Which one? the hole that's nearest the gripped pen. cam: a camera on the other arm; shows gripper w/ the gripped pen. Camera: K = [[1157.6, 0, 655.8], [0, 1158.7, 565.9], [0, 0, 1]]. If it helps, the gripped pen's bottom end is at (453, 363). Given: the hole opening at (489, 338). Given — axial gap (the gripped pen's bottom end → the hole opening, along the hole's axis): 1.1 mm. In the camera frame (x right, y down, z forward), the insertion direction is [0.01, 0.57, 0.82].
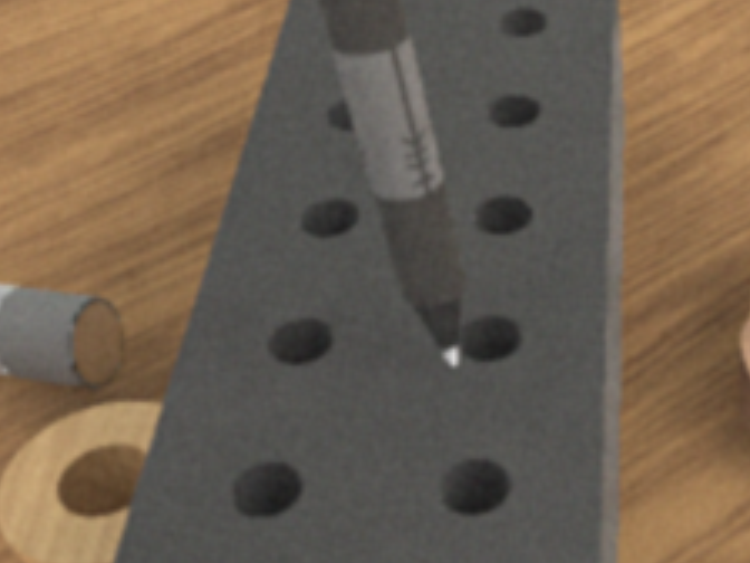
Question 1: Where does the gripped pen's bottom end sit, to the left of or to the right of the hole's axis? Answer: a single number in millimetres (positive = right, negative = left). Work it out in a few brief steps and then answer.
Leading end at (453, 363), hole at (489, 338)
Gap along the axis ≈ 1.1 mm
Pushed straight in, it lands at (454, 368)
Its miss has a component of 40.9 px left
Scale that way ≈ 6.64 px/mm
Offset = 40.9 / 6.64 = 6.2 mm
Answer: -6.2
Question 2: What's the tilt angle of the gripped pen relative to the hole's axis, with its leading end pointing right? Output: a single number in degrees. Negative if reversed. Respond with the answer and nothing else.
2
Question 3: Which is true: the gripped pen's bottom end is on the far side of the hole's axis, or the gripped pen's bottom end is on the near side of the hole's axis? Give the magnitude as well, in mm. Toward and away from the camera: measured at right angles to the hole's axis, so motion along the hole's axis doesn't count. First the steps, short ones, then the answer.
Leading end at (453, 363), hole at (489, 338)
Gap along the axis ≈ 1.1 mm
Pushed straight in, it lands at (454, 368)
Its miss has a component of 24.0 px to the near side
Scale that way ≈ 4.7 px/mm
Offset = 24.0 / 4.7 = 5.1 mm
Answer: 5.1 mm to the near side
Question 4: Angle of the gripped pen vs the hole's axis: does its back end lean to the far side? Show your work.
If it were straight, the gripped pen would be seen about 46° from end-on
It's seen about 55° from end-on
Its back end leans 55 - 46 = 9° to the far side, so its leading end points to the near side
Answer: Yes
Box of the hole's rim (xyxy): [457, 315, 522, 361]
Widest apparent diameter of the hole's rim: 66 px
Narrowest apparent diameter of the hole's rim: 46 px
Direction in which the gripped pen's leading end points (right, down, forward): [0.08, 0.68, 0.73]
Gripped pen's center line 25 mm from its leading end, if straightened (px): (423, 228)
